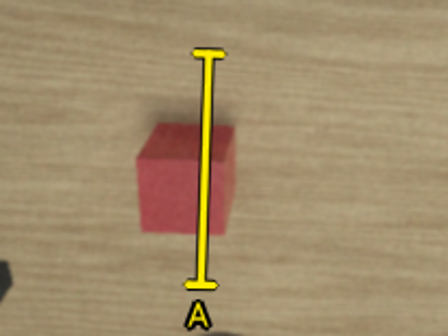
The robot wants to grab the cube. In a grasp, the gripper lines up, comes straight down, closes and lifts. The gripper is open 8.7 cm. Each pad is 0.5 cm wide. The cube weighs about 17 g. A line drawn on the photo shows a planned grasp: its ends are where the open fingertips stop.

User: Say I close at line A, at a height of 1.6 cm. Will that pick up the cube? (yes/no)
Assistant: yes
